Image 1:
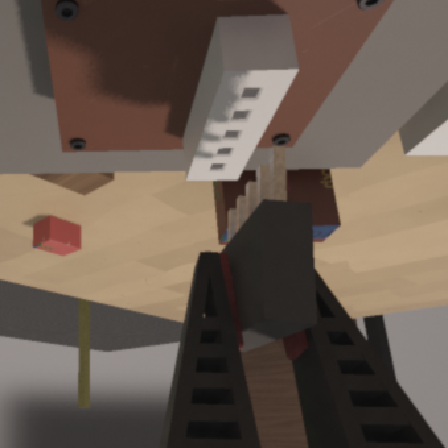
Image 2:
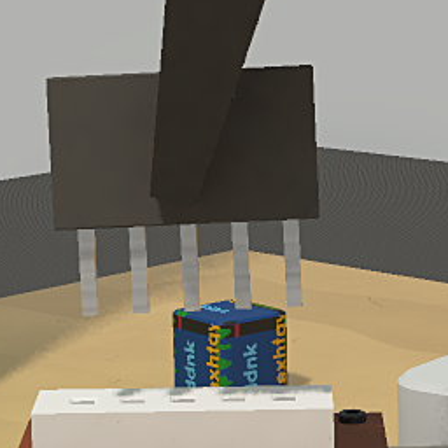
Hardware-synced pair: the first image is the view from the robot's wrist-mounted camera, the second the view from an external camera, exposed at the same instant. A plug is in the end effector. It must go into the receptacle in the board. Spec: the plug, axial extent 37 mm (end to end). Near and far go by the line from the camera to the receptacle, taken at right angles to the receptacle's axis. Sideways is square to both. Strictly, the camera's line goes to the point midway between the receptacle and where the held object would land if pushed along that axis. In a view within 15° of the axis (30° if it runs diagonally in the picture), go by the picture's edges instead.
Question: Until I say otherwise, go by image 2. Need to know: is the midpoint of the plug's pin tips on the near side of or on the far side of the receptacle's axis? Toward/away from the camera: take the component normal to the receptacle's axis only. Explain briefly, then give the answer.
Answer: Image 2: leading end at (192, 310), receptacle at (183, 399)
Image 1: leading end at (252, 183), receptacle at (231, 135)
Let g be the gap along the axis, d the offset away from image 2's camera, and s the offset to the right in image 2
s ≈ 1.8 mm
In image 2 it looks 13.8 mm out along the axis: 0.97 g + 0.25 d = 13.8
In image 1 it looks 3.3 mm across the axis (right is positive): -0.96 d + 0.27 s = 3.3
Solving: g = 15.0 mm, d = -2.9 mm
So: Near side

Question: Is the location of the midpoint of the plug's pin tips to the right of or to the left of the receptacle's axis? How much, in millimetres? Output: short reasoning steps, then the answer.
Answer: Leading end at (192, 310), receptacle at (183, 399)
Gap along the axis ≈ 15.0 mm
Pushed straight in, it lands at (194, 403)
Its miss has a component of 11.2 px right
Scale that way ≈ 6.32 px/mm
Offset = 11.2 / 6.32 = 1.8 mm
So: Right, 1.8 mm

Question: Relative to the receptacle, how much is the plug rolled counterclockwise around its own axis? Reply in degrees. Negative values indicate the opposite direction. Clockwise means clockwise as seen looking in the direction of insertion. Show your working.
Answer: Across its leading end, its midline runs from (83, 315) to (302, 305)
Matched to the receptacle, that would run from (82, 315) to (302, 305)
So it's rolled about 1° clockwise
So: -1

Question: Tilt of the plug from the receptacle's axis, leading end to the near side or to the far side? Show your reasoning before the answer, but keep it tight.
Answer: Leading end at (192, 310)
10 mm back along its center line: (189, 246)
If it were straight, that would be at (190, 247)
The difference has a component of 1.2 px to the far side
At about 1.18 px/mm, that's 1.2 / 1.18 = 1.0 mm
Its rear end leans asin(1.0 / 10) = 6° that way, so its leading end points to the near side
So: Near side
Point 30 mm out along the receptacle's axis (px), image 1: (245, 245)
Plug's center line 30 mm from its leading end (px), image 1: (252, 306)
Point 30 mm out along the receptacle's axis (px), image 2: (178, 213)
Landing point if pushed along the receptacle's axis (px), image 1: (245, 130)

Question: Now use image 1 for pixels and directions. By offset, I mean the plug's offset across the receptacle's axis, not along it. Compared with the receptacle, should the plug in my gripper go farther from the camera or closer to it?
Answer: It should go farther from the camera.
